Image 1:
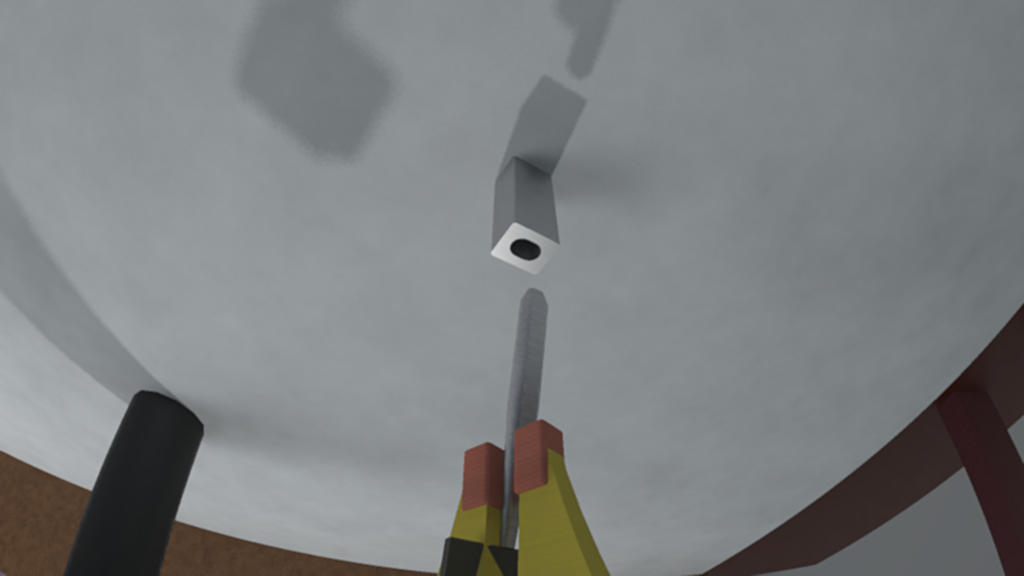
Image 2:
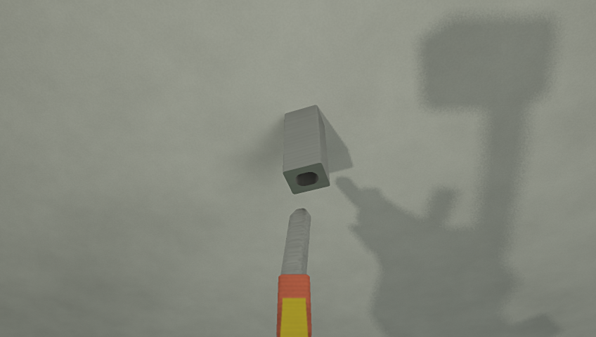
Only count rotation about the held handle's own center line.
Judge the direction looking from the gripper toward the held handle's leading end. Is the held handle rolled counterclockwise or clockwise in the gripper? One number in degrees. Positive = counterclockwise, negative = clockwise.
15
